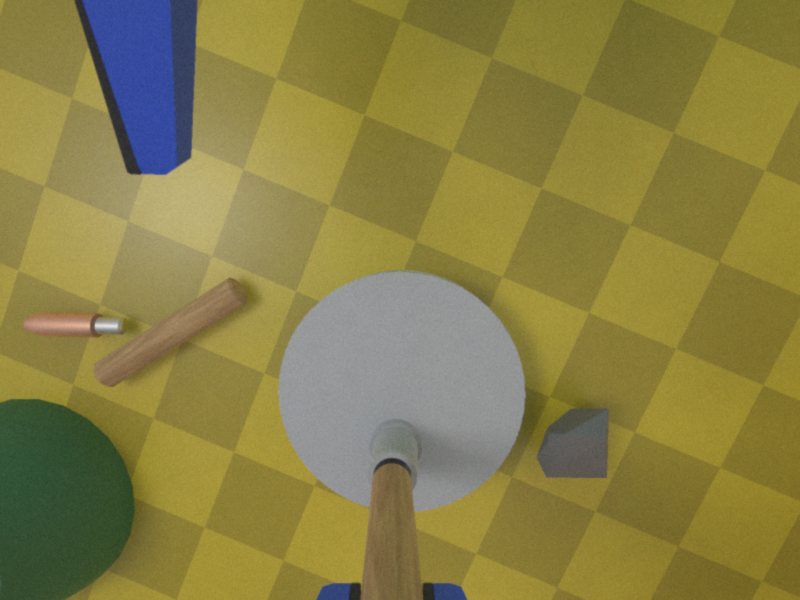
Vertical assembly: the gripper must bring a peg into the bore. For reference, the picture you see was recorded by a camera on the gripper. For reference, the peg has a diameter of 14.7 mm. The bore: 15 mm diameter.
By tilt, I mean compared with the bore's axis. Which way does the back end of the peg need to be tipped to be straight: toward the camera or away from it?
The back end needs to be tipped away from the camera.
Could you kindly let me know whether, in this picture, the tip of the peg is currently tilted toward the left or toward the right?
The tip is tilted toward the left.
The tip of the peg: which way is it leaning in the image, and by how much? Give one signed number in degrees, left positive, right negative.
3°
